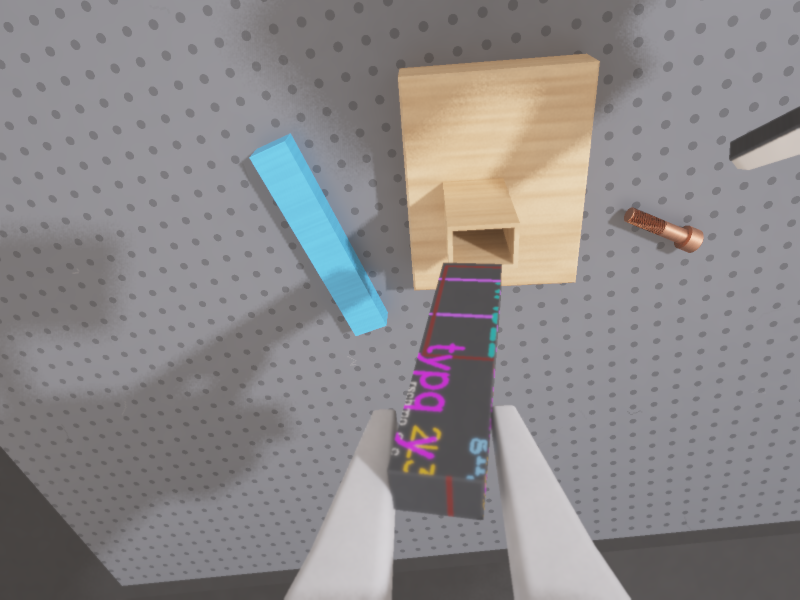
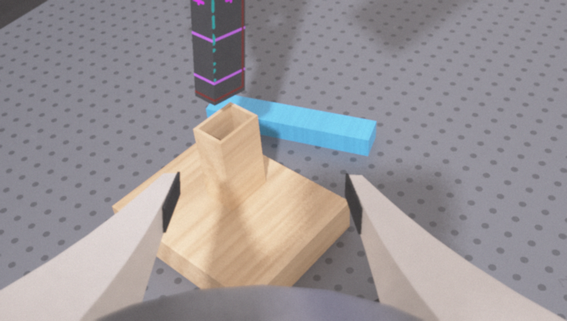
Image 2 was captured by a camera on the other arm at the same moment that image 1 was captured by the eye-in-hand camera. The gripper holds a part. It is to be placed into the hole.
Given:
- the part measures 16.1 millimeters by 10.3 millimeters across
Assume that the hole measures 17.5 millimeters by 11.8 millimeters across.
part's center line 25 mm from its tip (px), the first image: (463, 331)
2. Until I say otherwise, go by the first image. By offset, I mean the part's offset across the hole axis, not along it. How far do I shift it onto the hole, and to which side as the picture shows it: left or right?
4.6 mm to the right
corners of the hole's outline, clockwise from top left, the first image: (452, 231), (514, 227), (513, 264), (453, 267)
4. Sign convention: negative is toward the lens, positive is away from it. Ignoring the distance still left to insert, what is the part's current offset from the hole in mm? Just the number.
4.1
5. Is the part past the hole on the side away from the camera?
Yes
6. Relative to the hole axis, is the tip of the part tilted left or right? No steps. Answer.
right
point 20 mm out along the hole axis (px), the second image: (218, 79)
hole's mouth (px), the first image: (483, 247)
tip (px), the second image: (220, 93)
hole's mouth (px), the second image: (225, 122)
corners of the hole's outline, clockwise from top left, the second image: (198, 128), (230, 104), (252, 115), (220, 140)
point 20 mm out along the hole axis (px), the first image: (490, 283)
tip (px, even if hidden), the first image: (472, 278)
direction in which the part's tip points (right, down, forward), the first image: [0.20, -0.54, 0.82]
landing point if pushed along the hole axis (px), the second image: (223, 112)
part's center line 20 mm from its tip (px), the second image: (219, 45)
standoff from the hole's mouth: 8.9 mm
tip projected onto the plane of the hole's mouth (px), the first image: (470, 263)
